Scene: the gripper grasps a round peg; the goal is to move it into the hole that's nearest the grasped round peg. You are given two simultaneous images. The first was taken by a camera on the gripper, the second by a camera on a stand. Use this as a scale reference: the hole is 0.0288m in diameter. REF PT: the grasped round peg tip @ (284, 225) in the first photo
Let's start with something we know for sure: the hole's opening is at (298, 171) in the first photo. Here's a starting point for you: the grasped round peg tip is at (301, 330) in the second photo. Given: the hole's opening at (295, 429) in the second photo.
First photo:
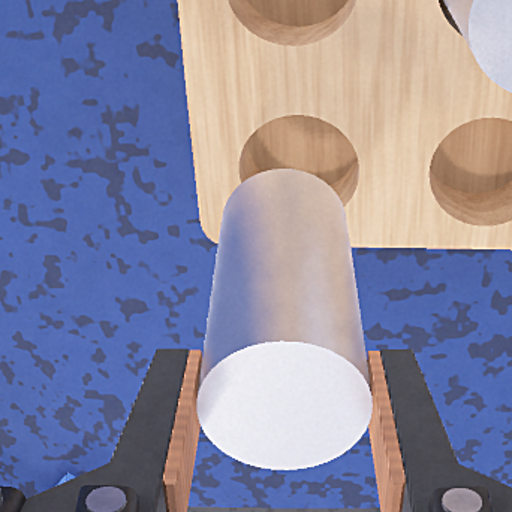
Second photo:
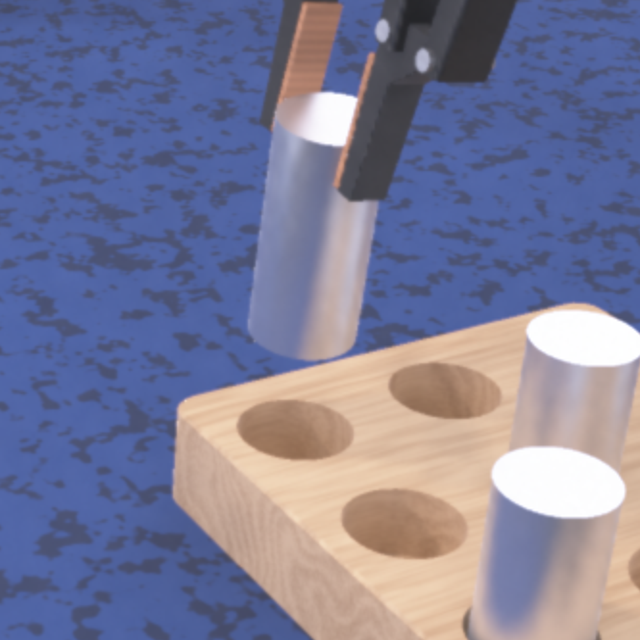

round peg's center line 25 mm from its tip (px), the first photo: (284, 292)
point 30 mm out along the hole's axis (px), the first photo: (289, 233)
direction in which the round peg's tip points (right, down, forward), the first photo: [0.00, -0.58, 0.82]
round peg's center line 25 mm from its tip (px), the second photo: (315, 238)
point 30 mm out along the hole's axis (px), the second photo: (305, 320)
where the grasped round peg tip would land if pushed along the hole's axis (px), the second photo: (292, 426)
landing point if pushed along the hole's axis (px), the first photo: (293, 170)
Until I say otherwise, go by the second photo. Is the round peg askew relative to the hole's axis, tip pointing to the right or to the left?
left
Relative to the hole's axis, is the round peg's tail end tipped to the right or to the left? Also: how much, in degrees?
3 degrees right
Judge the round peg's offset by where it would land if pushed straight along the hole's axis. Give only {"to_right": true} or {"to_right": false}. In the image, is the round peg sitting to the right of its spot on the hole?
{"to_right": false}
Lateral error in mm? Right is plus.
-0.7 mm
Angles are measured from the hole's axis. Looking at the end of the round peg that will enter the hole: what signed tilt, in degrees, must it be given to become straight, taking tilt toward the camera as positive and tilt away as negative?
4°
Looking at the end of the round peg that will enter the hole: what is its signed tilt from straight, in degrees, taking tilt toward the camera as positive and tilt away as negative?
-4°
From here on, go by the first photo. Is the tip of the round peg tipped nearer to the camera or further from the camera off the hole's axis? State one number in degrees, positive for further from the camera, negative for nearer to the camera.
1
